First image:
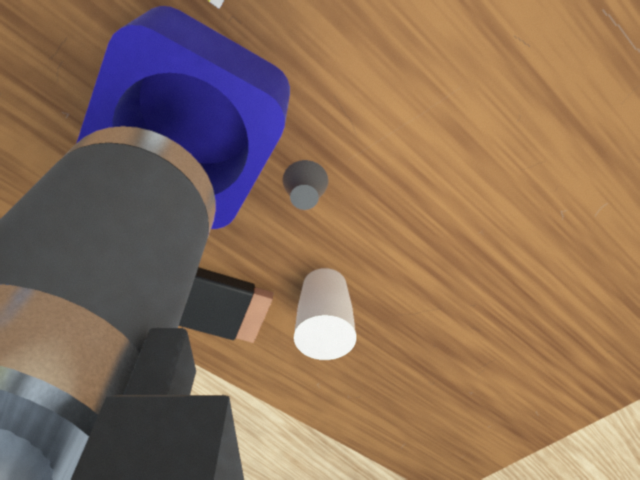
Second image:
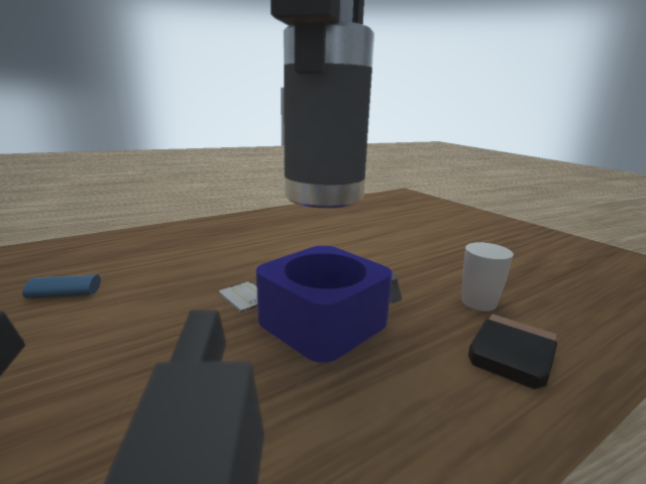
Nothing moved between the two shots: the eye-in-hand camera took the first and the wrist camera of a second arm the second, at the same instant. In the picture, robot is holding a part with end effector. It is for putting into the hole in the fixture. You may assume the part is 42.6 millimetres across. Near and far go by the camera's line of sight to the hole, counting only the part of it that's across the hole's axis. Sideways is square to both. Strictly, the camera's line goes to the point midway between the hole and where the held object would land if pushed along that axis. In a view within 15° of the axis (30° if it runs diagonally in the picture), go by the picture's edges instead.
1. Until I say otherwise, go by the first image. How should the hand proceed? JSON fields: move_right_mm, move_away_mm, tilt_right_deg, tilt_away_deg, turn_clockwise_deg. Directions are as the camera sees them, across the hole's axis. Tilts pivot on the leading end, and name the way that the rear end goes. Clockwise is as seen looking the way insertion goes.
{"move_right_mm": 1.7, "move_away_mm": 0.9, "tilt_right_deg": 0, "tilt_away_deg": 0, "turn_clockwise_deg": 0}
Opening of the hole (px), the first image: (181, 140)
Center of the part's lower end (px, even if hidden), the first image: (142, 194)
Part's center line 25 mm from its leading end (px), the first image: (111, 245)
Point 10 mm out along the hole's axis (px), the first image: (174, 152)
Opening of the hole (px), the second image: (325, 269)
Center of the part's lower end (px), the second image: (324, 198)
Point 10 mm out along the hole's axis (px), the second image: (325, 253)
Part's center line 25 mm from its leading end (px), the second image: (325, 151)
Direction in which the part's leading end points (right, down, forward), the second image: [-0.03, 0.93, 0.36]
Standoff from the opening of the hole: 42 mm
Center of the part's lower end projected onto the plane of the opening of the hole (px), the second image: (322, 269)
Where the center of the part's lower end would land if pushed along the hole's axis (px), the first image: (178, 136)
